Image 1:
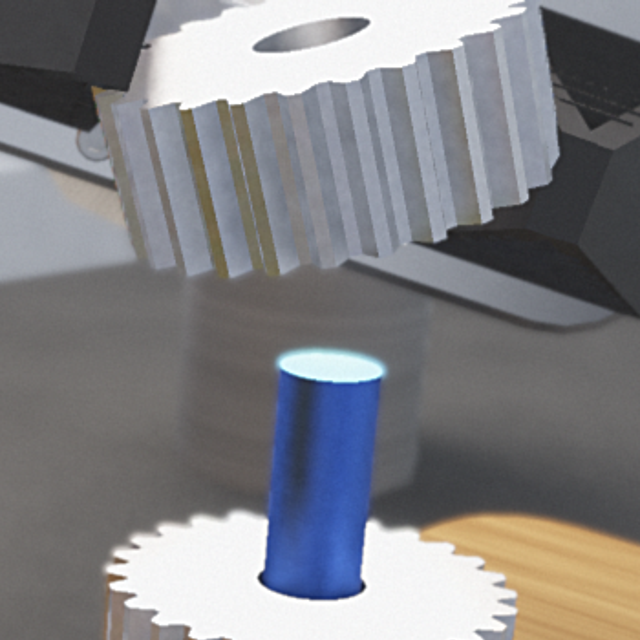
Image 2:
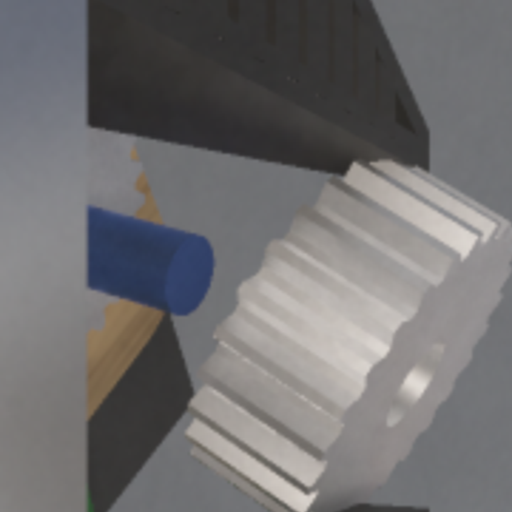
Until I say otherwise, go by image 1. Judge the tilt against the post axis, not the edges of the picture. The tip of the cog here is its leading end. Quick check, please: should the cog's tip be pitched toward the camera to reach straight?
Yes
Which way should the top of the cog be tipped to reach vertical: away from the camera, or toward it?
away
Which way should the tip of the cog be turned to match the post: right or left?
Left
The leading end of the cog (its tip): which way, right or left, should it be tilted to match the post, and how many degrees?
Left, 16°
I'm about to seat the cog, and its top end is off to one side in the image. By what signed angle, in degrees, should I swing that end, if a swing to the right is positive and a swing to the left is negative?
16°
